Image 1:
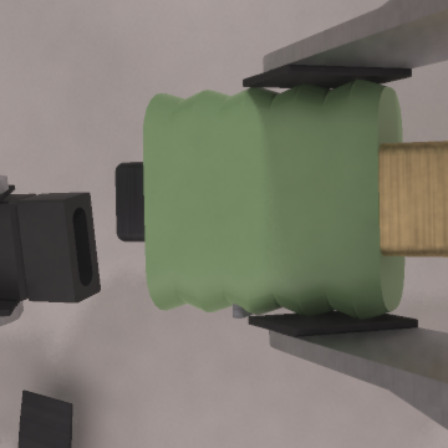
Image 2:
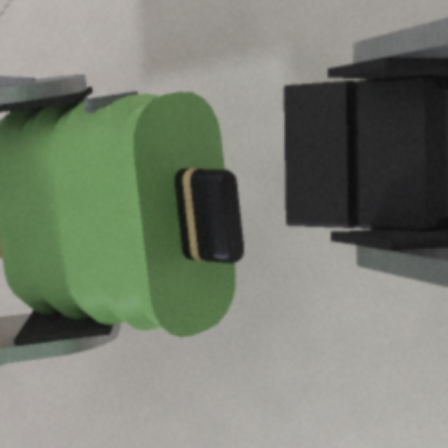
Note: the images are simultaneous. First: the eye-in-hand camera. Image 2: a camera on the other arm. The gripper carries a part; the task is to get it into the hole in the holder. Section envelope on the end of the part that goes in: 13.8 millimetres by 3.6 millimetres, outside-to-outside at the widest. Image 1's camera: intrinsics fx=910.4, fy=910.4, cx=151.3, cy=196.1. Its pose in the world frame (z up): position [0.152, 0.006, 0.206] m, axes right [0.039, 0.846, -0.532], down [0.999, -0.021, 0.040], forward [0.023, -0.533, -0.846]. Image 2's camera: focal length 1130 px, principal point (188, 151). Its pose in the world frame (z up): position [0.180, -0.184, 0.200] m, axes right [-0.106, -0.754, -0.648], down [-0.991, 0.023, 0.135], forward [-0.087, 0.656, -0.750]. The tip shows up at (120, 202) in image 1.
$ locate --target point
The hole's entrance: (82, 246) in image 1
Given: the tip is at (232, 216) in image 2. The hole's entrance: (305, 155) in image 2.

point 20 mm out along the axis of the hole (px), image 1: (179, 247)
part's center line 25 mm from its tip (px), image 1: (255, 200)
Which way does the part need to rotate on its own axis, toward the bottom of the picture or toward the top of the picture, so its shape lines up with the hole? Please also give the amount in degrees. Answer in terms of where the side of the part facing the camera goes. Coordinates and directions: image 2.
up, 8 deg
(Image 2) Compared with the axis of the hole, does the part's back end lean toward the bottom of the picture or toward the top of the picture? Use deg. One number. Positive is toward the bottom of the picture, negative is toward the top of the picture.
-1
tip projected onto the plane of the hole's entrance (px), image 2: (292, 218)
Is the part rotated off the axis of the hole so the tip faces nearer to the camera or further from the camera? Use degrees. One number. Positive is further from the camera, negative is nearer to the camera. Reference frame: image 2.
-1
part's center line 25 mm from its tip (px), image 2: (118, 210)
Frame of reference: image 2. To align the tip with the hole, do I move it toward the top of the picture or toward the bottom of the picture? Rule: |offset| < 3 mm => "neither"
up
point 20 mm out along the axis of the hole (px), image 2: (201, 156)
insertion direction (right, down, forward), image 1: [-0.88, 0.02, 0.48]
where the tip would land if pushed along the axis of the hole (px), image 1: (68, 203)
